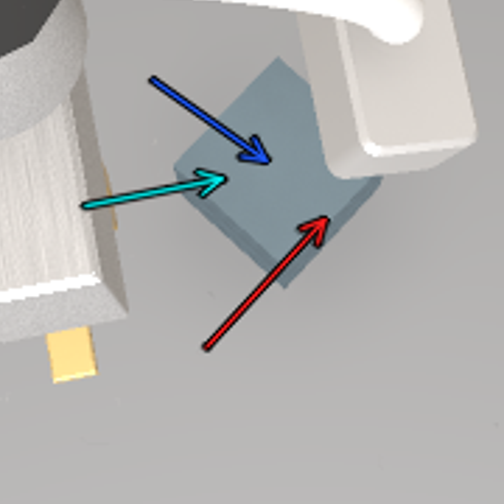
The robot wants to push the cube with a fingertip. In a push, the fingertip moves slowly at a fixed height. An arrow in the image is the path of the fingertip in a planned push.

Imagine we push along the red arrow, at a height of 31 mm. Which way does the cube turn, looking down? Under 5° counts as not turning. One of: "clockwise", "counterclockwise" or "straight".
counterclockwise
